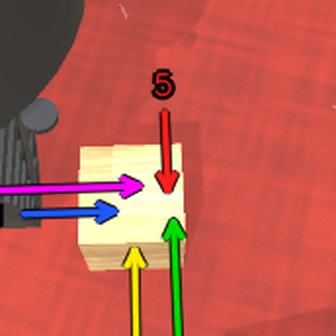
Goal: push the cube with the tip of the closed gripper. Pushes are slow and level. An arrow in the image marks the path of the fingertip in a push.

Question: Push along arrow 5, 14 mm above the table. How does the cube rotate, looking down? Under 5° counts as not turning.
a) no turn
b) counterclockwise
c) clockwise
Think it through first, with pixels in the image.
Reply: The push goes from [164, 112] to [167, 189].
In the image, it goes mostly down.
The center of mass is at [133, 209].
The push's line passes right of the center of mass.
Pushing down, right of the center of mass, turns it clockwise.
Answer: c
